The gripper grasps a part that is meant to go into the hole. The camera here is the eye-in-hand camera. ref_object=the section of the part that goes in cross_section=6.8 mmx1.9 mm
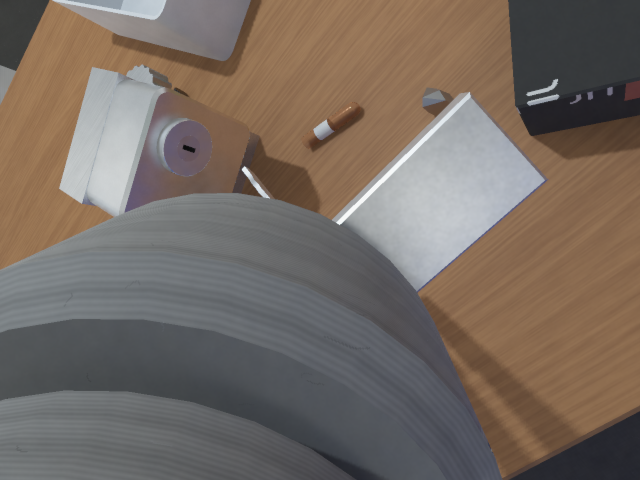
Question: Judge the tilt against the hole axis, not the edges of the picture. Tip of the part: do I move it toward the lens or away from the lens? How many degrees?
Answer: Away from the lens, 10°
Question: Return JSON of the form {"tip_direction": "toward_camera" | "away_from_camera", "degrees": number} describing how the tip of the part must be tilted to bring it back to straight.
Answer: {"tip_direction": "away_from_camera", "degrees": 10}
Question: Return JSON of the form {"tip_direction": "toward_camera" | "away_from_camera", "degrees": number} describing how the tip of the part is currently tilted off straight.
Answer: {"tip_direction": "toward_camera", "degrees": 10}
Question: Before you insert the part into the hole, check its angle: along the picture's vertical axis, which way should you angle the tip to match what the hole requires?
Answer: Down
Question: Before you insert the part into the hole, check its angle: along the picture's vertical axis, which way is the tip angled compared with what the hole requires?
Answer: Up
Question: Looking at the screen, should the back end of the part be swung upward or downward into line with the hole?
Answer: upward
